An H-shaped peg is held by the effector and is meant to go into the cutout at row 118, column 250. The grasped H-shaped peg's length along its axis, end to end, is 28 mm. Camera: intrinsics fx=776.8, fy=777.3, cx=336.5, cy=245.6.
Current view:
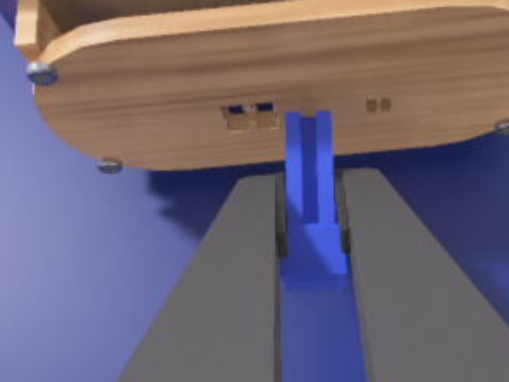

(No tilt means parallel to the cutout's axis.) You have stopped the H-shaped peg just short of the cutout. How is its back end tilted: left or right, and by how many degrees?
Left, 2°

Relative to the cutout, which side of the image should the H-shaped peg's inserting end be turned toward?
Left

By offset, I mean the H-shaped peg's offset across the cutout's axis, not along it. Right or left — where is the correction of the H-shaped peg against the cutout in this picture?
Left

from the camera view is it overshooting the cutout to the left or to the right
to the right

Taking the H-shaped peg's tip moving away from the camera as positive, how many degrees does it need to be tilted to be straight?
8°

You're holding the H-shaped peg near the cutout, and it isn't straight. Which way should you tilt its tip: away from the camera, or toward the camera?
away

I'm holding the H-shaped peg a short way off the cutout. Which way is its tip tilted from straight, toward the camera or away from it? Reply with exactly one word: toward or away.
toward

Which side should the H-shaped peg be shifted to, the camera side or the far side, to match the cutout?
The far side, 3.2 mm.

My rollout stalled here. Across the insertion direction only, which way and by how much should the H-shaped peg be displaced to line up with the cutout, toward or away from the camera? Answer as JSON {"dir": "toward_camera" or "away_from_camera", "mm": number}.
{"dir": "away_from_camera", "mm": 3.2}

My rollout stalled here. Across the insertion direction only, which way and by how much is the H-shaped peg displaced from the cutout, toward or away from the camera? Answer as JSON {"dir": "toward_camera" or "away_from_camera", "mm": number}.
{"dir": "toward_camera", "mm": 3.2}
